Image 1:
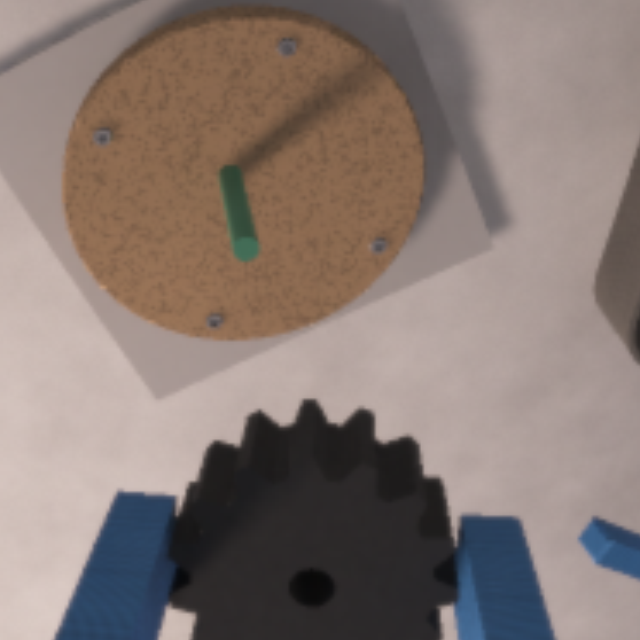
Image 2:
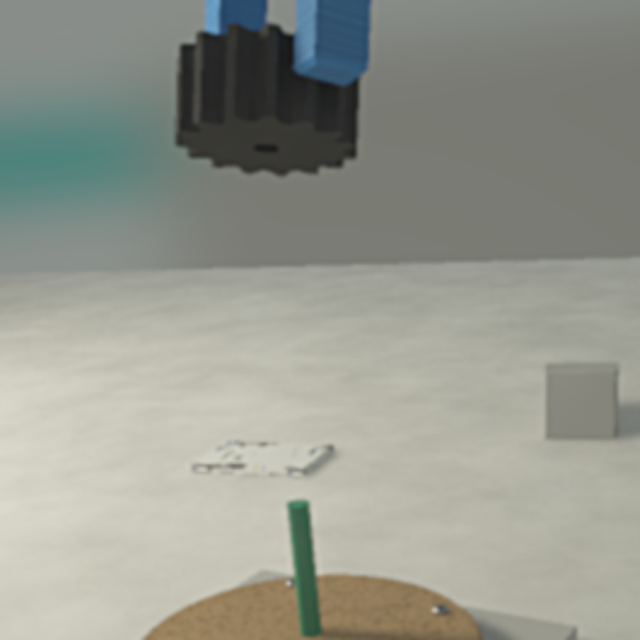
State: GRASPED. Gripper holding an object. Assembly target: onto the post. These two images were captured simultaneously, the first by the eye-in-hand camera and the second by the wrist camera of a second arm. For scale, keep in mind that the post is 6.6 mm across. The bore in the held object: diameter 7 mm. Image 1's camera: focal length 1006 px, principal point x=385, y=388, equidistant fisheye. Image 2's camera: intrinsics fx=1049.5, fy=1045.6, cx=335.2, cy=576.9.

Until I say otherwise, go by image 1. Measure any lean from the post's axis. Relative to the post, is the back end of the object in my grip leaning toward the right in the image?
No
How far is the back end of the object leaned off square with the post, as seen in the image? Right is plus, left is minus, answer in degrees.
-8.8°
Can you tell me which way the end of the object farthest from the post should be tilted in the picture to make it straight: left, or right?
Right
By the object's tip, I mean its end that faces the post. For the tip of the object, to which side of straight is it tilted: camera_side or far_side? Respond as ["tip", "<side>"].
["tip", "far_side"]
